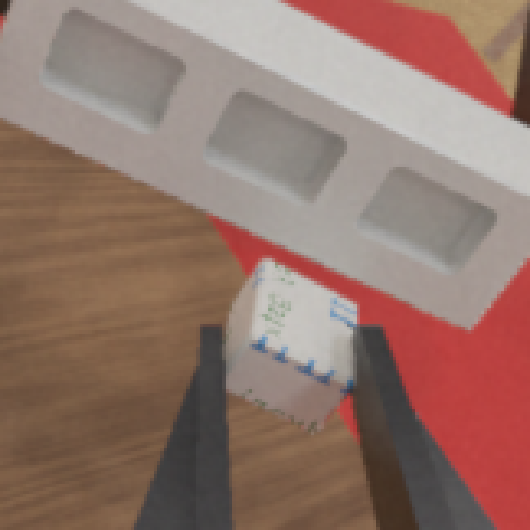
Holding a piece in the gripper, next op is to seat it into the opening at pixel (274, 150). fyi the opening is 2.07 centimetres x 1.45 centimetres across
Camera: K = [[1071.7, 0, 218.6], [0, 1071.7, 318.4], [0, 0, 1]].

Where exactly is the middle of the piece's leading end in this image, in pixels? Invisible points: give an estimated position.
[293, 306]
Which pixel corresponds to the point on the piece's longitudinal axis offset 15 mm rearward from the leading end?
[288, 356]
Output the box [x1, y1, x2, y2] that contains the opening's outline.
[198, 85, 352, 210]
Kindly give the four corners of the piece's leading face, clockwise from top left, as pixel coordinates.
[266, 260], [353, 305], [320, 349], [235, 306]
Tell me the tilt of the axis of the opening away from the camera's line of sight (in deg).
27
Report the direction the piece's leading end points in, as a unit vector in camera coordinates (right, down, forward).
[0.12, -0.57, 0.81]
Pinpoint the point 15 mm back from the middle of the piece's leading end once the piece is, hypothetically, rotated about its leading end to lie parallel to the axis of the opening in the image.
[292, 358]
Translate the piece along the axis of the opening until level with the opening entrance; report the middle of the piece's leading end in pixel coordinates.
[294, 298]
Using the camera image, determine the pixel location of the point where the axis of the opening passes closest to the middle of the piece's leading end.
[273, 156]
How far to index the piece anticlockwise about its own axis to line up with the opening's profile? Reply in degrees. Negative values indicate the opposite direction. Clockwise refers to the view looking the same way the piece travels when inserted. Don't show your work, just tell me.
+2
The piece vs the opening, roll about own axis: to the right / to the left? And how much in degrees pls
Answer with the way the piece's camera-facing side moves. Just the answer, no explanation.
2° right
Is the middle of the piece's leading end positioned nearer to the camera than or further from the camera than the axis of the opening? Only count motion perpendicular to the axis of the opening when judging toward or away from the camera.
Further
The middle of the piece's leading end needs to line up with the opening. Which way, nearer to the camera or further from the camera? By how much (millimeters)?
29.4 mm nearer
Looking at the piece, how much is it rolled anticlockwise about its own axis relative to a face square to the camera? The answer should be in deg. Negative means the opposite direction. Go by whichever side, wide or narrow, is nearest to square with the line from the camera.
-25
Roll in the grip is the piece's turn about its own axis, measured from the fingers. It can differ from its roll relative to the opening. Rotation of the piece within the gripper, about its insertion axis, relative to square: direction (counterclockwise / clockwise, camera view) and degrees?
clockwise, 27°
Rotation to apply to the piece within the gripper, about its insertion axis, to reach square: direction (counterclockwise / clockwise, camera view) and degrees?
counterclockwise, 27°
